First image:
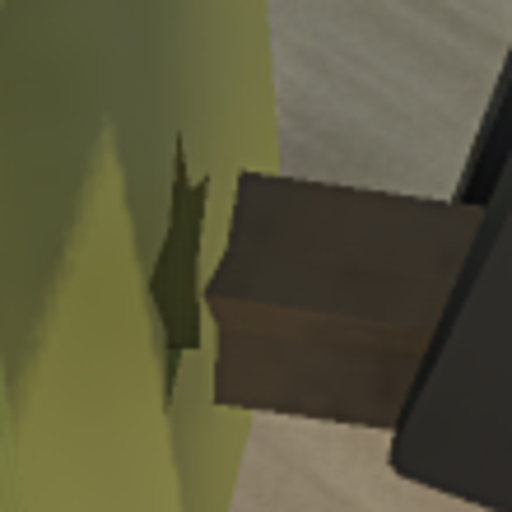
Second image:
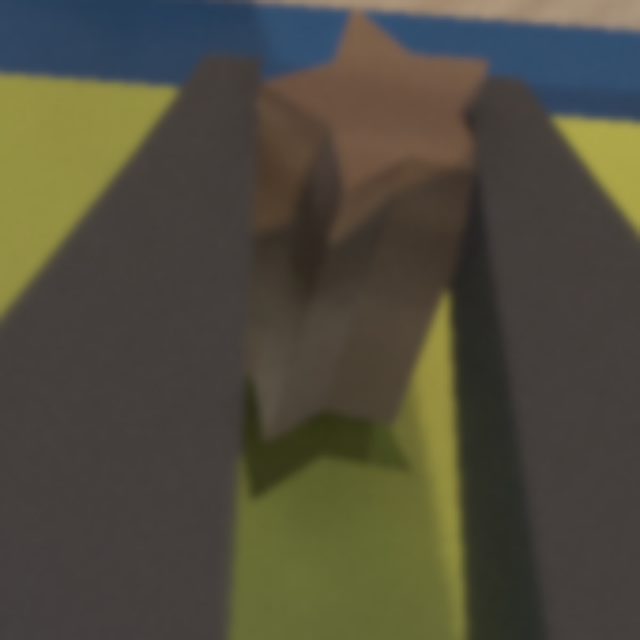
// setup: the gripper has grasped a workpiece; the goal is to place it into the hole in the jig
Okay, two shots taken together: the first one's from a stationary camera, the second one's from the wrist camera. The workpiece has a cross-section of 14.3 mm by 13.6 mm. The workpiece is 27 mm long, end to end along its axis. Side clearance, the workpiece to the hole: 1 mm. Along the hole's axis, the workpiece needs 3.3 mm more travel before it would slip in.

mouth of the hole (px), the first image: (180, 272)
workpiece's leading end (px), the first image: (236, 284)
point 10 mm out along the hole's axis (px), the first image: (346, 285)
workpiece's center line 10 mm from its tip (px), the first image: (397, 309)
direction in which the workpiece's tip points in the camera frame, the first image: [-0.99, -0.15, 0.03]
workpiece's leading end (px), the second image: (305, 357)
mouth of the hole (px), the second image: (301, 393)
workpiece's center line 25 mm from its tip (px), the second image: (382, 121)
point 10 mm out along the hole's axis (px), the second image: (312, 306)
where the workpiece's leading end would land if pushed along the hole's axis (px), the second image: (302, 385)
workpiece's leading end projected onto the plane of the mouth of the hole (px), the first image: (181, 280)

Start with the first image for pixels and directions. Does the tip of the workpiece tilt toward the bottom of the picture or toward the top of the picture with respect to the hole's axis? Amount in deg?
up, 4.1°

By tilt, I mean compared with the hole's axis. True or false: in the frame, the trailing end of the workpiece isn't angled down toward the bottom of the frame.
False

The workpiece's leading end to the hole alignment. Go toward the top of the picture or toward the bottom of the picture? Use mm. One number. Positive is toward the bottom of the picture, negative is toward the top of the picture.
-0.5

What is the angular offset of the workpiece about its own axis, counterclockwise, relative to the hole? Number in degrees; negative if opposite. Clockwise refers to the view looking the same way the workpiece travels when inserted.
0.0

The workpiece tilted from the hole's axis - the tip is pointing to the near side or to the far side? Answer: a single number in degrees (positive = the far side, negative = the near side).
+4.6

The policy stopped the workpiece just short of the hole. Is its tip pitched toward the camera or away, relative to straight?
Its tip is pitched away from the camera.

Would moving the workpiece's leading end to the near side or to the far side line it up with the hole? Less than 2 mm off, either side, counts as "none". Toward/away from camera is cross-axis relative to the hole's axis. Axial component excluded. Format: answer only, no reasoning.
none
